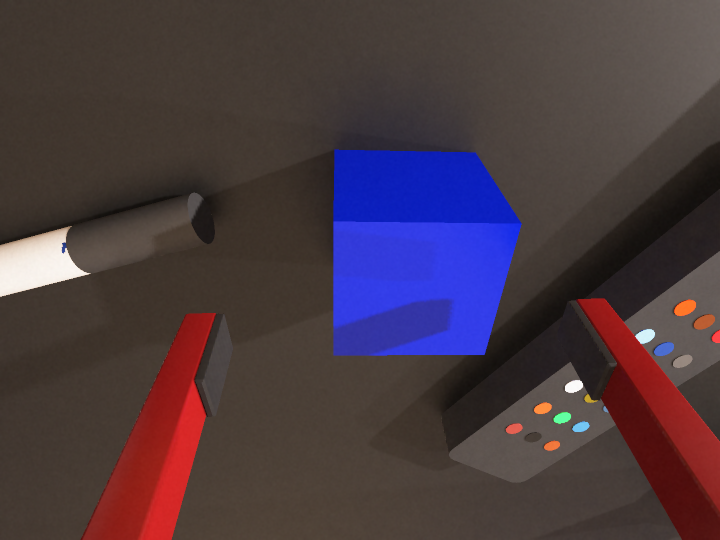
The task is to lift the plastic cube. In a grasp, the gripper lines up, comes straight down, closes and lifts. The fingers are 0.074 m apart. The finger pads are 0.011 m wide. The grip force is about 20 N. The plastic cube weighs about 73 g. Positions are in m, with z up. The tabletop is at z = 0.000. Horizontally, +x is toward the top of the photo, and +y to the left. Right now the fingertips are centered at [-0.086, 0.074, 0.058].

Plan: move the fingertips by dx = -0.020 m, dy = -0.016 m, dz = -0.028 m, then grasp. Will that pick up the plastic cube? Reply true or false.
true
